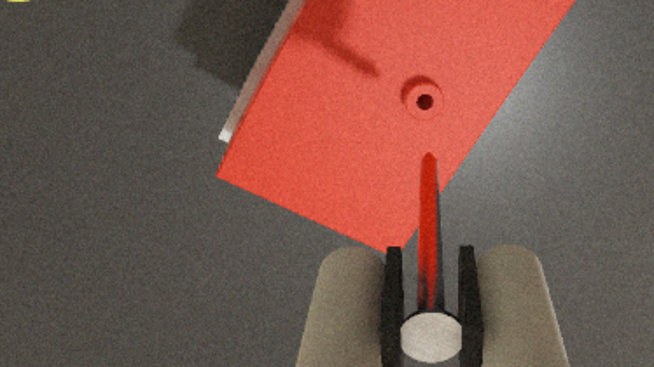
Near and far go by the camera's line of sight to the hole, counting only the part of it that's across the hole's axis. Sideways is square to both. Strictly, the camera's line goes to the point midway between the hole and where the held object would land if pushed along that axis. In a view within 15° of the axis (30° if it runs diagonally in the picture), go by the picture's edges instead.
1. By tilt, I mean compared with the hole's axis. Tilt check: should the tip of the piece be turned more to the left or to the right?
left
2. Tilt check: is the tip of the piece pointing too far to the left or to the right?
right
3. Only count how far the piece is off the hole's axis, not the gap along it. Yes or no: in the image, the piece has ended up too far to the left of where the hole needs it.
Yes
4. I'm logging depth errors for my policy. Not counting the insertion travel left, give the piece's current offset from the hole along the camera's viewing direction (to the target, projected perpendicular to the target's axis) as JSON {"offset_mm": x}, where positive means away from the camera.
{"offset_mm": 2}
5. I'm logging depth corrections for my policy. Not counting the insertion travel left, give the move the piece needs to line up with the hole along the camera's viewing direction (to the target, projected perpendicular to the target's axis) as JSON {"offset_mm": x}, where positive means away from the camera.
{"offset_mm": -2}
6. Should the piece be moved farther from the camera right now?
No
